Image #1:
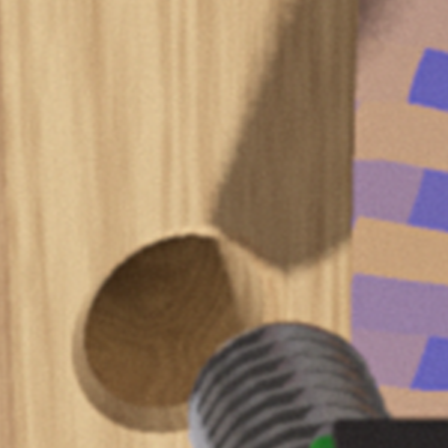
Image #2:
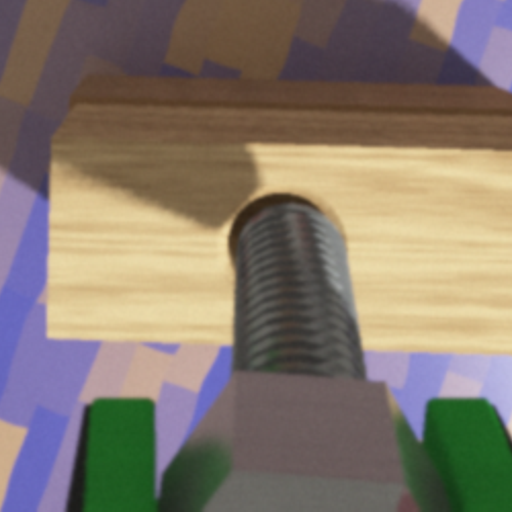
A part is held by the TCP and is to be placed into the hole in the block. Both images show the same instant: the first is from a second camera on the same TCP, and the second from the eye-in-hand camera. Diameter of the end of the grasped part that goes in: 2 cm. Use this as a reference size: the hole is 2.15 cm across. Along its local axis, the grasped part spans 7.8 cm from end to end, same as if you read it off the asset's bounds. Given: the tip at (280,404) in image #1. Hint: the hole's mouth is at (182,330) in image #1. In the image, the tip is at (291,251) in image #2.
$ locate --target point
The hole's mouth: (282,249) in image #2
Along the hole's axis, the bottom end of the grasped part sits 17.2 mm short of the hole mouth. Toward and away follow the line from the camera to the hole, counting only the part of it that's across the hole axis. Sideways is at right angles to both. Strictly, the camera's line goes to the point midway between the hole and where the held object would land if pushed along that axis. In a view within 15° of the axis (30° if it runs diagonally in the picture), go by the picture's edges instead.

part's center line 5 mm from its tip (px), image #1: (289,429)
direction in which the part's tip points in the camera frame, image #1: [-0.11, -0.22, 0.97]
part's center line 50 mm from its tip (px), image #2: (301,439)
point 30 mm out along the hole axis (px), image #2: (299,299)
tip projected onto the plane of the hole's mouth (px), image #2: (281,227)
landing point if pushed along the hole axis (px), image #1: (218,322)

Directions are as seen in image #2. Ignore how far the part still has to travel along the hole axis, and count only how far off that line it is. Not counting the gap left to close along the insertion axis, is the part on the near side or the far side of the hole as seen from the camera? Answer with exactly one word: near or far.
near

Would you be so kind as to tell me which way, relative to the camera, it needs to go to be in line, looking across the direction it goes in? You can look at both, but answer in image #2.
Away from the camera

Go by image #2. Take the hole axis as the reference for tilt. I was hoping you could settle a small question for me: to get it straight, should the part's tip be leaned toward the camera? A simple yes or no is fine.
No

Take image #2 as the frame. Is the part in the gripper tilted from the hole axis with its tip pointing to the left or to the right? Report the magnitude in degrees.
right, 8.2°
